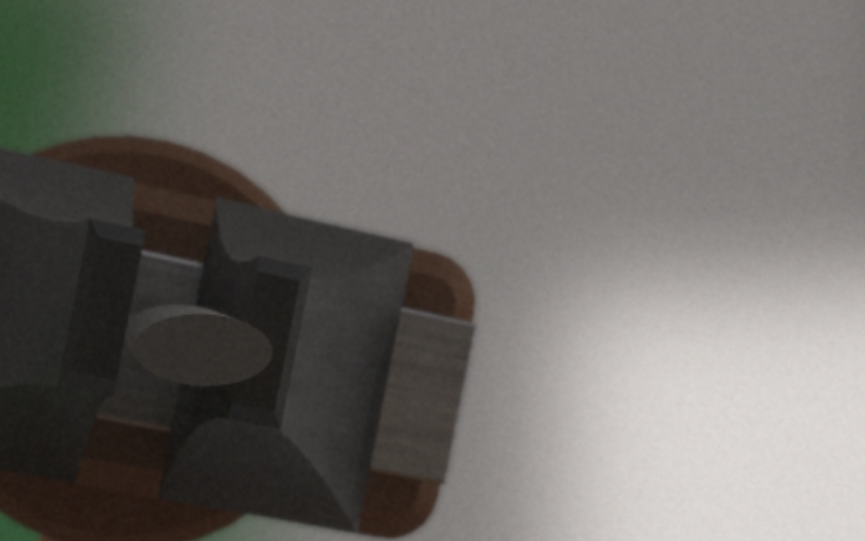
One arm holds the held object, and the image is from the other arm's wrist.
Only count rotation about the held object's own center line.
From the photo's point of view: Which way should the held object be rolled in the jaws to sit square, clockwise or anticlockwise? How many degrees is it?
10 degrees clockwise
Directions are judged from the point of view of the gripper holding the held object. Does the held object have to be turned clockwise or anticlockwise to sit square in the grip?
Anticlockwise
